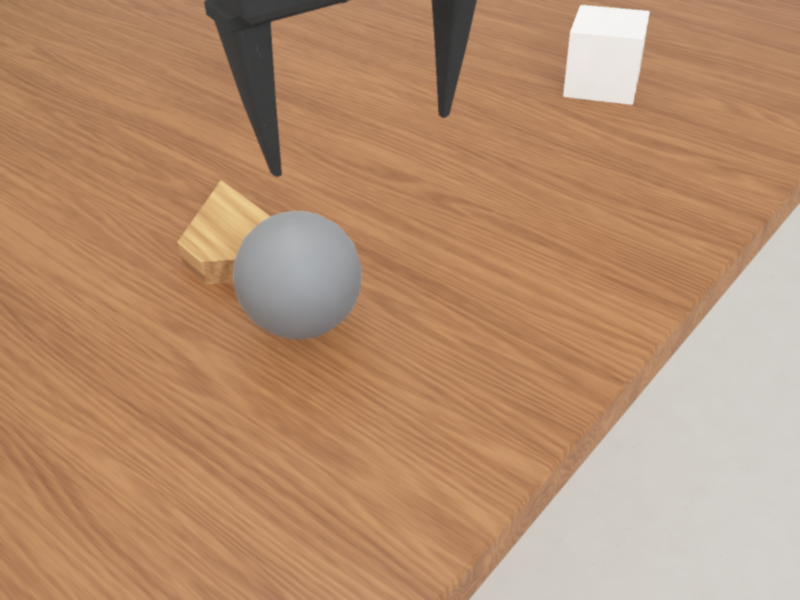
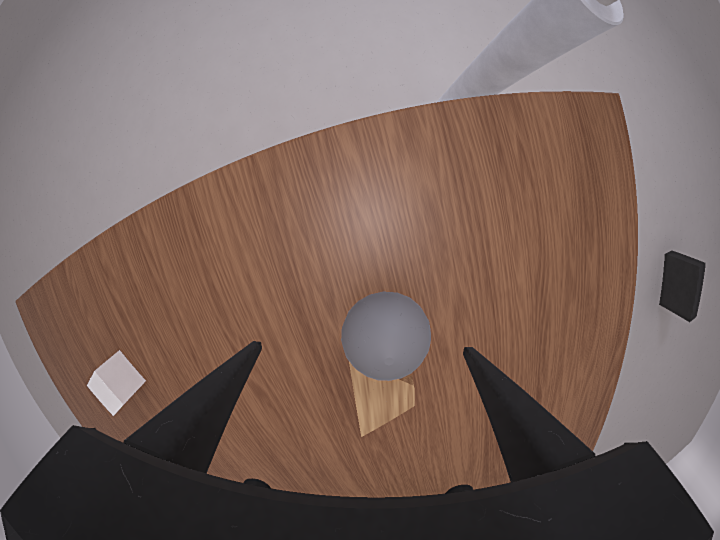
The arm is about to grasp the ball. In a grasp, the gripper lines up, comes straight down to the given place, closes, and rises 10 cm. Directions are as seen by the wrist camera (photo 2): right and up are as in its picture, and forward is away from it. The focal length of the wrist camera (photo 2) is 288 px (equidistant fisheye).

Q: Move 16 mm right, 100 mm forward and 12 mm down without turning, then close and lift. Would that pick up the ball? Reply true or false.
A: true

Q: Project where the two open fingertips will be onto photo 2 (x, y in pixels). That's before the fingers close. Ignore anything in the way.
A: [325, 328] and [437, 330]

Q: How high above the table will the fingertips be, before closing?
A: 42 mm

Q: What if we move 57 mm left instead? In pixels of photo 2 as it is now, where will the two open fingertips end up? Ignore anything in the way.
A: [158, 335] and [328, 354]

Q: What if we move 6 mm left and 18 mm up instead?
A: [246, 302] and [451, 308]
